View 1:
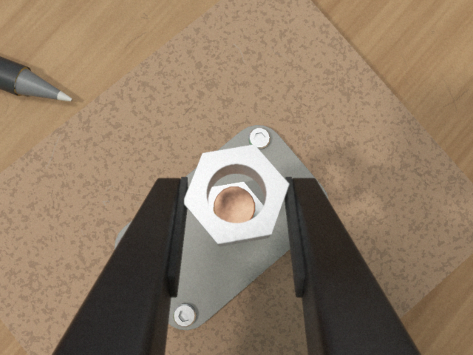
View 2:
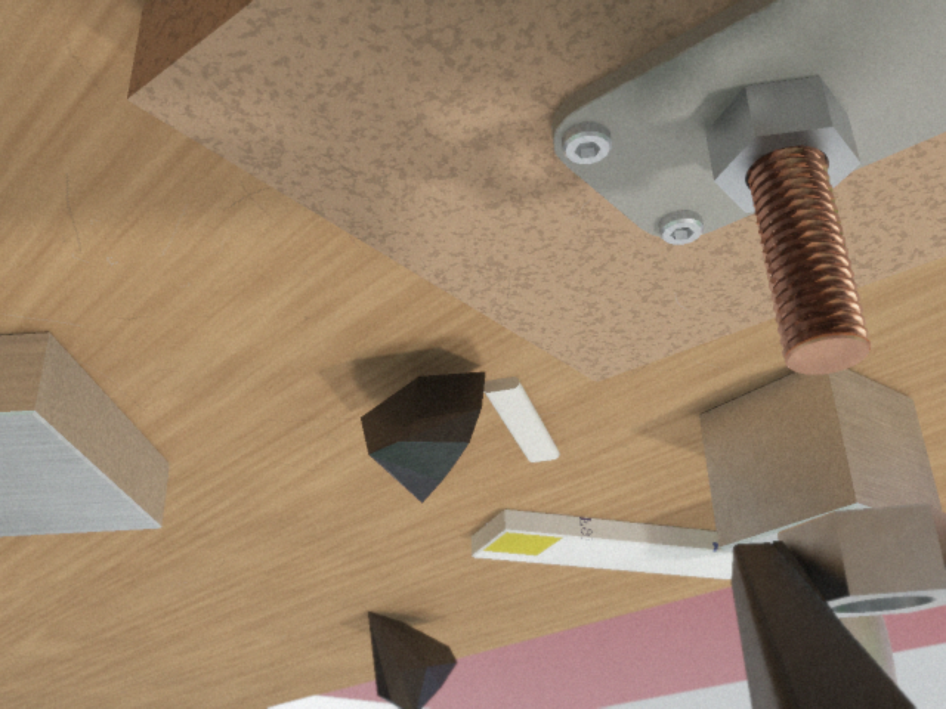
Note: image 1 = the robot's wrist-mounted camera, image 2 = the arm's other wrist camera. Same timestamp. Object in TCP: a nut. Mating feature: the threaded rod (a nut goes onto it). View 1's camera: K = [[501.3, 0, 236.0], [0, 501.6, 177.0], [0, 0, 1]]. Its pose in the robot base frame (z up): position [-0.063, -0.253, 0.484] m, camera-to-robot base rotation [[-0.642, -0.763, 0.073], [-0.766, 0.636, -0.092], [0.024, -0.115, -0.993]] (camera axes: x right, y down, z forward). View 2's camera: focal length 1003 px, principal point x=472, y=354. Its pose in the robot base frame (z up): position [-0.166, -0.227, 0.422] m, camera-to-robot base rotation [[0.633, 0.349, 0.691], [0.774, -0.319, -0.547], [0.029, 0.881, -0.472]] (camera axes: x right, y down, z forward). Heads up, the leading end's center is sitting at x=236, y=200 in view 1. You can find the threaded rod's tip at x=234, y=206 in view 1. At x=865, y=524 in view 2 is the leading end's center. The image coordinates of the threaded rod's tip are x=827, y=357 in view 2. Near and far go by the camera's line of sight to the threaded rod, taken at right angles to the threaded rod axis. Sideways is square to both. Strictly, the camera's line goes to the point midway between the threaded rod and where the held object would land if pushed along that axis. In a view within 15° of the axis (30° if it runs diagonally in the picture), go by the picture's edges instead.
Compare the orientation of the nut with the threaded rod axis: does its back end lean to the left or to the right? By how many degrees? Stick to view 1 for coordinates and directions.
1.4 degrees left
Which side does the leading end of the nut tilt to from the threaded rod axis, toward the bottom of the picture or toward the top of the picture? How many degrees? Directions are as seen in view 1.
5.2 degrees down
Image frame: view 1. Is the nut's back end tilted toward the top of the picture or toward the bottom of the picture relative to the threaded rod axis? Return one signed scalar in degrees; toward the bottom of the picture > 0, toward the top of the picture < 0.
-5.2
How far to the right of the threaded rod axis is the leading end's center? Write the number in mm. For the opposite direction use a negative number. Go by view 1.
0.0
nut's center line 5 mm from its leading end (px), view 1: x=236, y=196
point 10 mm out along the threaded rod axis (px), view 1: x=235, y=204
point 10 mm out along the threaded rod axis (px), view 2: x=845, y=435
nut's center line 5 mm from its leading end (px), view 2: x=874, y=571
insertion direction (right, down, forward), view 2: [-0.03, -0.88, 0.47]
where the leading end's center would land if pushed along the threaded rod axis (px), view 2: x=827, y=357
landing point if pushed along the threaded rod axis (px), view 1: x=234, y=206
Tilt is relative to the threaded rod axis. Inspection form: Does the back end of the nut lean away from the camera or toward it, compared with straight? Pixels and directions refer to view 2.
The back end leans 5.3° away from the camera.
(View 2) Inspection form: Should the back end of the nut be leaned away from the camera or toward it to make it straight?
The back end should be leaned 5.3° toward the camera.
